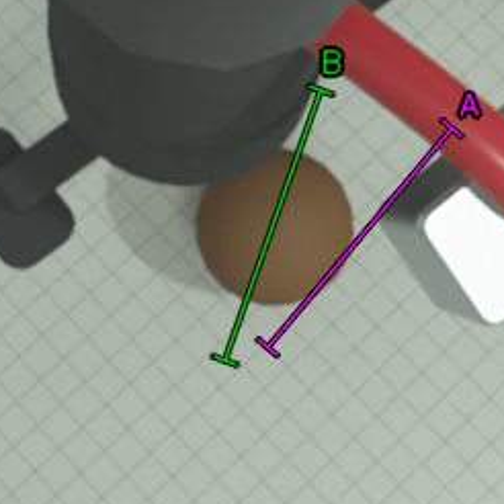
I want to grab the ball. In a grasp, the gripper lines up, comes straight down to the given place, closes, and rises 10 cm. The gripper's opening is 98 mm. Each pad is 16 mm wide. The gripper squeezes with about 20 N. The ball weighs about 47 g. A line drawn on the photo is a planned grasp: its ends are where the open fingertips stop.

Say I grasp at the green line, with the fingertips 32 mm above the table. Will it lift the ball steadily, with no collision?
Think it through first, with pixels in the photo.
Open fingertips: (224, 360) and (320, 90)
Way in: clear.
The fingers overlap it by 21 mm from their tips.
Width at the pads: 51 mm
Once gripped, the pads press on it about 10° from head-on.
Weight: about 47 g
Center of mass: (274, 227), 1 mm horizontally from the middle of where it's gripped
The pads can hold that.
Answer: Yes
